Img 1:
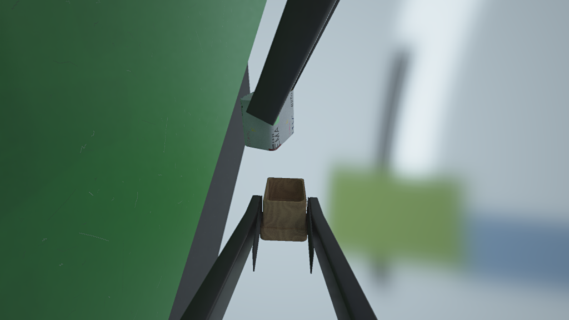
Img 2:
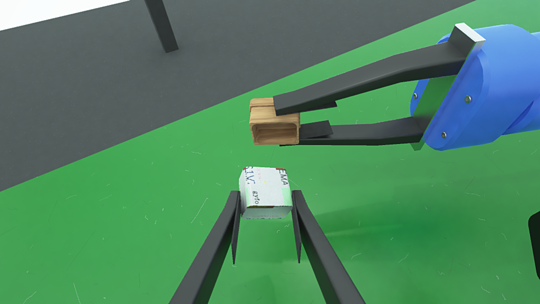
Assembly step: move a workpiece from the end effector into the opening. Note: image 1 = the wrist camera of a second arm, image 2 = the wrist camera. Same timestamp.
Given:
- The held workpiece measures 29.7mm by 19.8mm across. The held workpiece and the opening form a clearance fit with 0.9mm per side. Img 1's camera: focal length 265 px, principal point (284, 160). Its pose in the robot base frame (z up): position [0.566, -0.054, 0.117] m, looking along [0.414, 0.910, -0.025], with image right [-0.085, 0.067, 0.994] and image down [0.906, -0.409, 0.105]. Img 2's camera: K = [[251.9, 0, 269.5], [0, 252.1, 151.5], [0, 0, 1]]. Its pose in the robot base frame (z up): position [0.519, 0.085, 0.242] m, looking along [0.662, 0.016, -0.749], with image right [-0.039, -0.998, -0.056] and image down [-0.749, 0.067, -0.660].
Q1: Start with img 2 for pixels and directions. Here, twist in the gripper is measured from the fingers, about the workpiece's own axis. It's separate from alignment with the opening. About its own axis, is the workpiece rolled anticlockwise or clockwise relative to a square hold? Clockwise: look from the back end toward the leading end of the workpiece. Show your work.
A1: Across its leading end, its midline runs from (240, 174) to (282, 176)
Square in the fingers, that would run from (240, 177) to (283, 172)
So it's rolled about 17° clockwise
Final answer: Clockwise

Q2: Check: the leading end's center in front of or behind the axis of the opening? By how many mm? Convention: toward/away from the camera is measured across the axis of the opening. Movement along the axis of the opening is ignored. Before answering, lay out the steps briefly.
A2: Img 2: leading end at (262, 175), opening at (274, 134)
Img 1: leading end at (270, 138), opening at (285, 188)
Let g be the gap along the axis, d the offset away from img 2's camera, and s the offset to the right in img 2
s ≈ -6.9 mm
In img 2 it looks 28.3 mm out along the axis: 0.75 g + 0.67 d + 0.02 s = 28.3
In img 1 it looks -9.7 mm across the axis (right is positive): -0.99 d - 0.14 s = -9.7
Solving: g = 28.3 mm, d = 10.8 mm
Final answer: 10.8 mm behind

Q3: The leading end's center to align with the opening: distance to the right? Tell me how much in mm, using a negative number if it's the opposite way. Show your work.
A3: Leading end at (262, 175), opening at (274, 134)
Gap along the axis ≈ 28.5 mm
Pushed straight in, it lands at (264, 143)
Its miss has a component of 9.4 px to the left
Scale that way ≈ 1.37 px/mm
Offset = 9.4 / 1.37 = 6.9 mm
Final answer: 6.9

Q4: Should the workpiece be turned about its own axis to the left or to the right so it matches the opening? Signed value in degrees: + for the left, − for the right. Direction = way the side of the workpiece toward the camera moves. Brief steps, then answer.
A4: Across its leading end, its midline runs from (240, 174) to (282, 176)
Matched to the opening, that would run from (240, 178) to (283, 171)
So it's rolled about 23° to the right
Final answer: 23

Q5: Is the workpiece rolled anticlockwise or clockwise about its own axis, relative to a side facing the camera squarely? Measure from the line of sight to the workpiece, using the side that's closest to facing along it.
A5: Clockwise

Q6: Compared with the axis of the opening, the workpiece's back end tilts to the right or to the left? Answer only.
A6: Right
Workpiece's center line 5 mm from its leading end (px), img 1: (270, 130)
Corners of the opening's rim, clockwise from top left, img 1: (269, 177), (302, 179), (304, 201), (265, 200)
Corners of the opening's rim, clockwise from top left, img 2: (250, 124), (296, 122), (297, 143), (255, 144)
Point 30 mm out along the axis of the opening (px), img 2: (273, 168)
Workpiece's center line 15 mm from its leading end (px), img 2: (265, 195)
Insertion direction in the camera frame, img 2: [0.05, -0.79, 0.61]
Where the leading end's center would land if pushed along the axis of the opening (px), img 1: (270, 182)
